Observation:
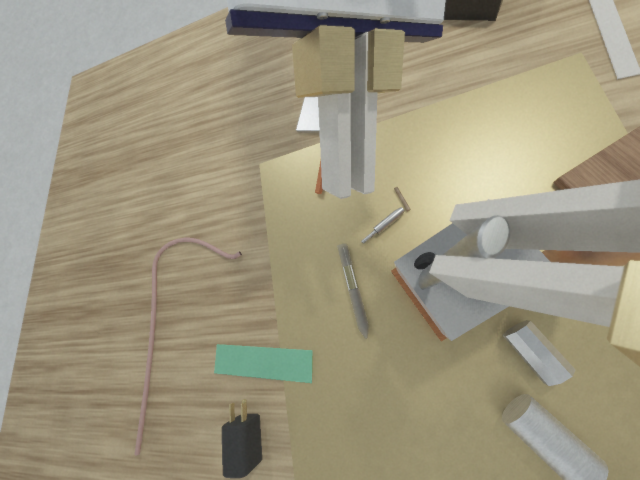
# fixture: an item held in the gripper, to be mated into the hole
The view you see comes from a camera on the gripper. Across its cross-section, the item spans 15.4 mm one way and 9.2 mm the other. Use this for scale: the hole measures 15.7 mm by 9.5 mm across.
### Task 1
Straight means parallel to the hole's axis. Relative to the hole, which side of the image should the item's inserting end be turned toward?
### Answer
Right

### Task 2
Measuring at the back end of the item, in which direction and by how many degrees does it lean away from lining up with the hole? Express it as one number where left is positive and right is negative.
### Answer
-10°

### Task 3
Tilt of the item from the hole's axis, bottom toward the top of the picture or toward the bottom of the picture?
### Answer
Down

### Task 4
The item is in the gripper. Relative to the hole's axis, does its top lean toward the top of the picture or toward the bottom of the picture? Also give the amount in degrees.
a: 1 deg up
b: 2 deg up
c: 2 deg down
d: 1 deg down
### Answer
b

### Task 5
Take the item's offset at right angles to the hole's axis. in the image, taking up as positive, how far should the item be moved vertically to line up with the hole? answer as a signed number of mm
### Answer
+12.5 mm

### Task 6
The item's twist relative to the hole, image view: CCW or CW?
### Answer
CCW

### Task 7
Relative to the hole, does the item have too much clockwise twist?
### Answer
No.
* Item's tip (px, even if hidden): [426, 278]
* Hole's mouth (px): [424, 260]
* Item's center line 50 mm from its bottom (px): [449, 264]
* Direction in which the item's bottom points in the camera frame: [0.13, 0.28, 0.95]

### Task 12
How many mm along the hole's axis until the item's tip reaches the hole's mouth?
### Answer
Can't tell exactly when looking along the axis: roughly 0 to 12 mm. A side view would settle it.
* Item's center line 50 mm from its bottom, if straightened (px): [430, 268]
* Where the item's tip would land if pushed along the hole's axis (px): [425, 279]
